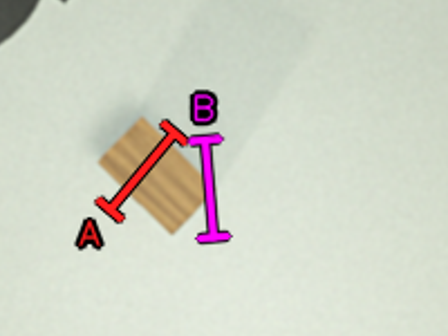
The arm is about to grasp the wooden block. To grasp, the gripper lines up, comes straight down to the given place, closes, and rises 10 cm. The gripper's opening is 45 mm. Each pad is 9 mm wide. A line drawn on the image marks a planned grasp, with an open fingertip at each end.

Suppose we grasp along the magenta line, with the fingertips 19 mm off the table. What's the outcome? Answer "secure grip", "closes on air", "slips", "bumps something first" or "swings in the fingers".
slips
